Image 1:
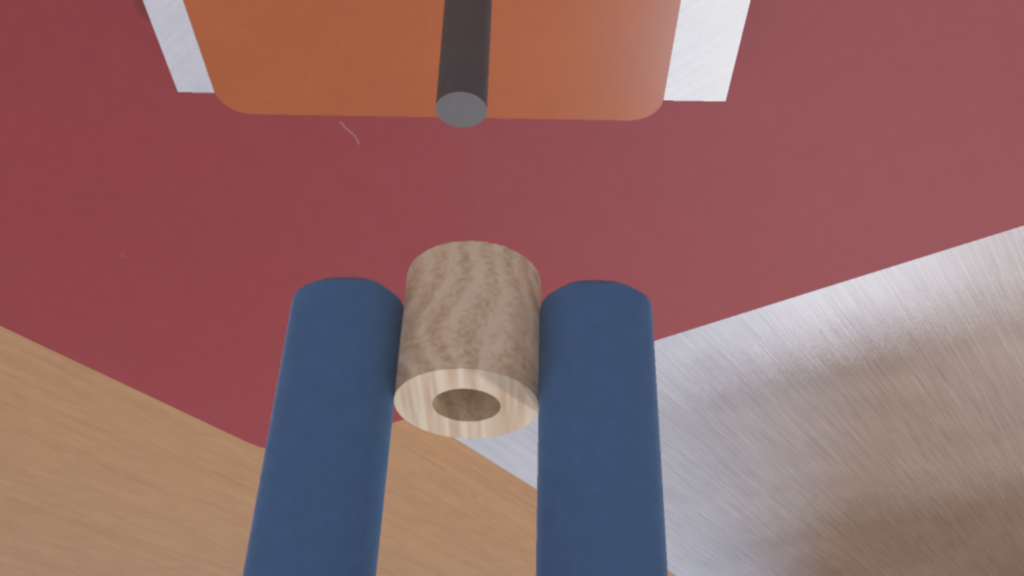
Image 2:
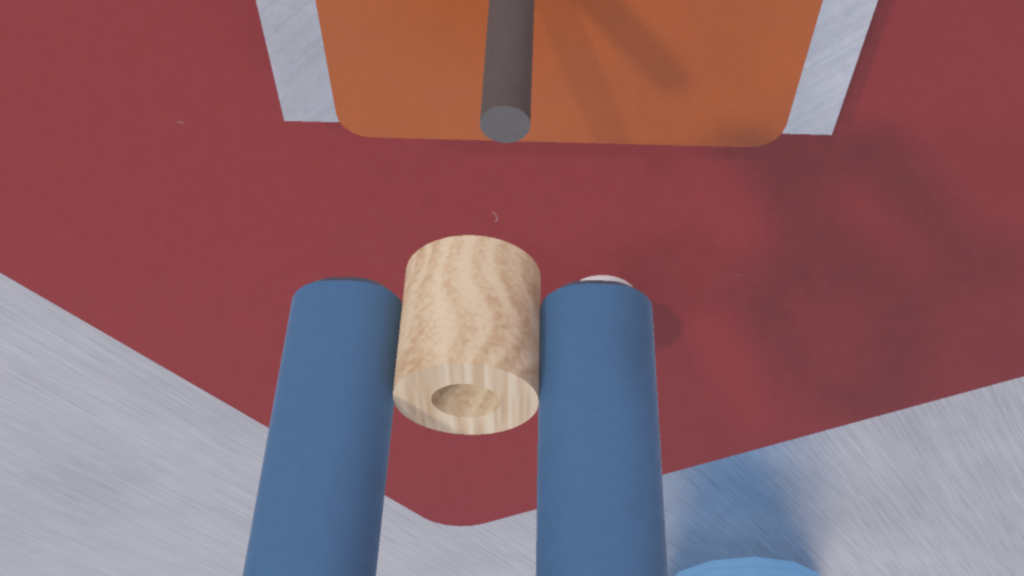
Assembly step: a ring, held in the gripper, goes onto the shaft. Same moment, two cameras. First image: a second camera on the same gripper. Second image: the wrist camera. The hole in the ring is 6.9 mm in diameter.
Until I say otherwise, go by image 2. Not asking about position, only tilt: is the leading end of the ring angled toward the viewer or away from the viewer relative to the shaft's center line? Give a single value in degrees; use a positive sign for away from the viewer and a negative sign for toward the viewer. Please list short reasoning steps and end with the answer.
Leading end at (473, 274)
10 mm back along its center line: (468, 353)
If it were straight, that would be at (467, 351)
The difference has a component of 1.9 px away from the viewer
At about 5.39 px/mm, that's 1.9 / 5.39 = 0.4 mm
Its rear end leans asin(0.4 / 10) = 2° that way, so its leading end points toward the viewer
Answer: -2
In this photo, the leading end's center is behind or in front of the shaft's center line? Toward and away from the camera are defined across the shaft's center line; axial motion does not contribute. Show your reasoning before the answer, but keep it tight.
Image 2: leading end at (473, 274), shaft at (505, 124)
Image 1: leading end at (473, 279), shaft at (461, 109)
Let g be the gap along the axis, d the offset away from image 2's camera, and s the offset to the right in image 2
s ≈ -2.5 mm
In image 2 it looks 16.1 mm out along the axis: 0.7 g + 0.72 d + 0.01 s = 16.1
In image 1 it looks 18.0 mm out along the axis: 0.74 g - 0.68 d + 0.02 s = 18.0
Solving: g = 23.8 mm, d = -0.7 mm
Answer: in front
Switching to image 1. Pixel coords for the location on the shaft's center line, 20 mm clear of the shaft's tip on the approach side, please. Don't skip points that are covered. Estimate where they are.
(452, 245)
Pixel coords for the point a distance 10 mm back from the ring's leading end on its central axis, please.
(469, 358)
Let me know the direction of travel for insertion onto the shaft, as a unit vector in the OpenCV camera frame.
[0.02, -0.84, 0.54]
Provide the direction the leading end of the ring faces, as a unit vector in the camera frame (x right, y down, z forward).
[0.03, -0.82, 0.57]
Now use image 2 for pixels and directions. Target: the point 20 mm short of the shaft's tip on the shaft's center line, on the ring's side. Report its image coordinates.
(498, 251)
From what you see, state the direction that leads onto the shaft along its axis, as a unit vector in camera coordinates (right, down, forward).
[0.03, -0.80, 0.60]
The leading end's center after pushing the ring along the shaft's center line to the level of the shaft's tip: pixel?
(484, 119)
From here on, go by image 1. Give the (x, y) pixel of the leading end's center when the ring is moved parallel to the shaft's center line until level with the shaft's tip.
(482, 114)
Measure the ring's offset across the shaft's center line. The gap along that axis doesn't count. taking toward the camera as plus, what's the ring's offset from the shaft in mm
-0.6 mm
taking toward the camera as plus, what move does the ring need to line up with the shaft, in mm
+0.6 mm
